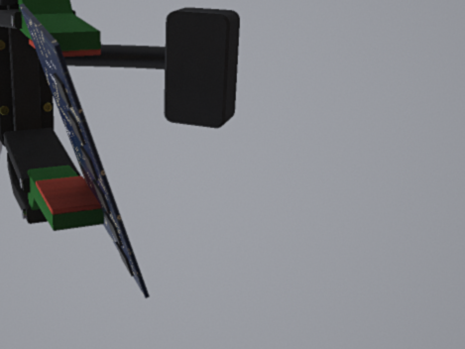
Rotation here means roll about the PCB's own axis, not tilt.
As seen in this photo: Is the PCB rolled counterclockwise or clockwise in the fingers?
counterclockwise
